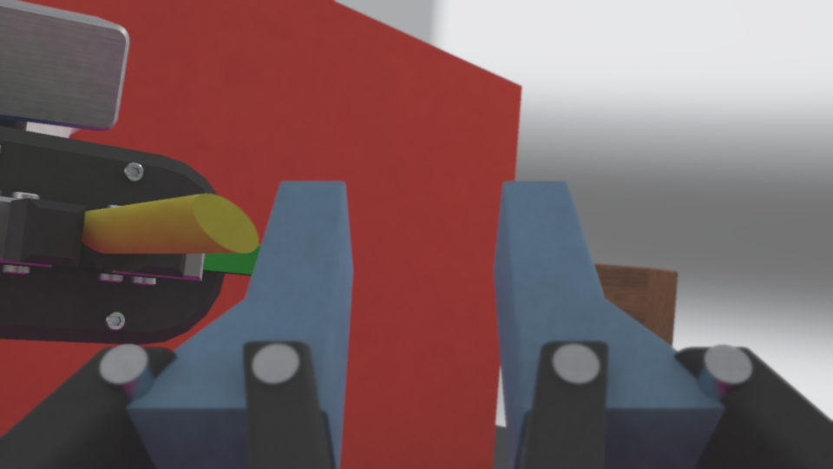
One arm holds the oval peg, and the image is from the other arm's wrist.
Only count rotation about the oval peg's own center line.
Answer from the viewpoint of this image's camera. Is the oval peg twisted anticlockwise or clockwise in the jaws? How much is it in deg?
clockwise, 30°
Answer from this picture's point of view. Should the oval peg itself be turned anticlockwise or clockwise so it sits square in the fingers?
anticlockwise
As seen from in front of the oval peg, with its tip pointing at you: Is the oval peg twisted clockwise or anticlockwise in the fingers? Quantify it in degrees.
clockwise, 30°
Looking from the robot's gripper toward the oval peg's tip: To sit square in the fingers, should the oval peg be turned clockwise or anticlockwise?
clockwise
